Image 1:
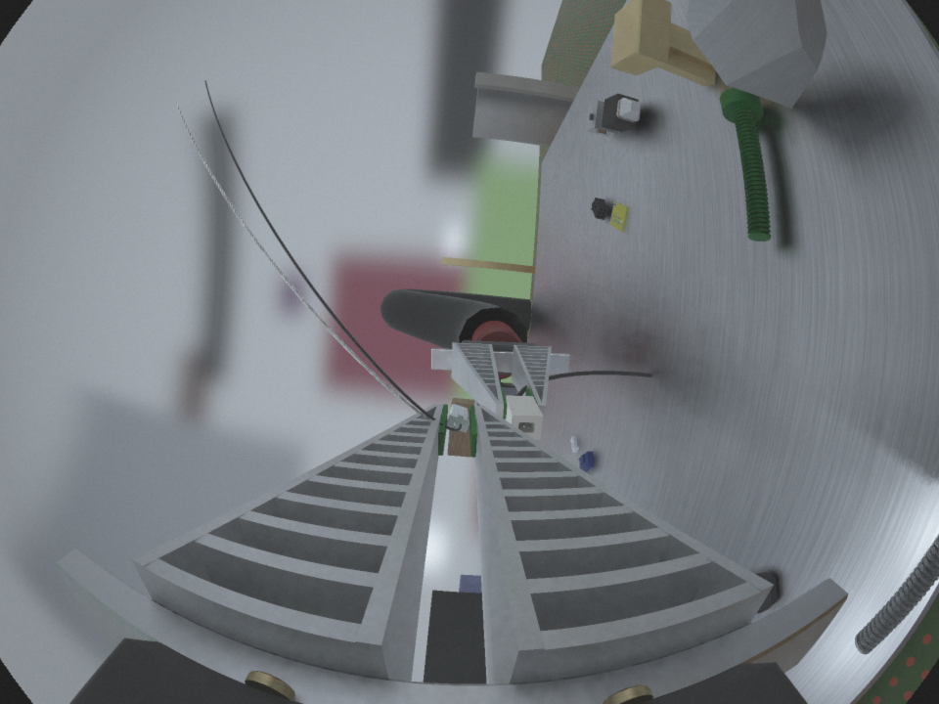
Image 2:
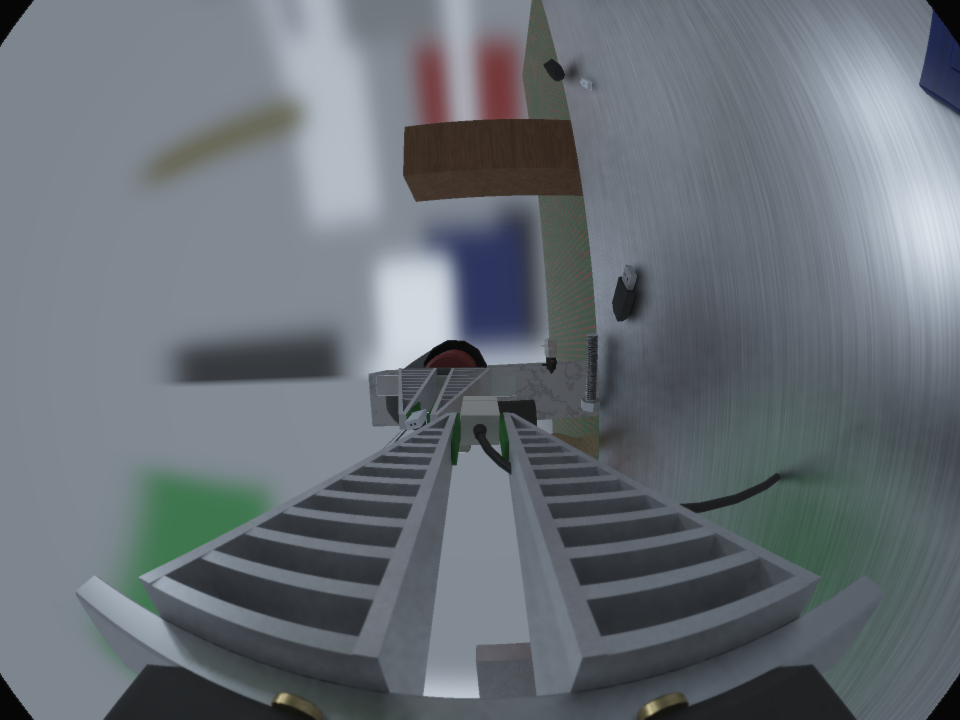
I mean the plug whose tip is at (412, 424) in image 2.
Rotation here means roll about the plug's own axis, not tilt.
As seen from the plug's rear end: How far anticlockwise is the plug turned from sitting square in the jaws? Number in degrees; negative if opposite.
-16
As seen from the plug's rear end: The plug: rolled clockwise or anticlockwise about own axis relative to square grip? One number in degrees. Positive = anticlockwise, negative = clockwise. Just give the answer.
-16
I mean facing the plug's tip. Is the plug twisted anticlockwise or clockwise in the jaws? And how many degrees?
16° anticlockwise
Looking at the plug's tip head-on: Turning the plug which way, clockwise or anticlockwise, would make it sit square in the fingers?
Clockwise
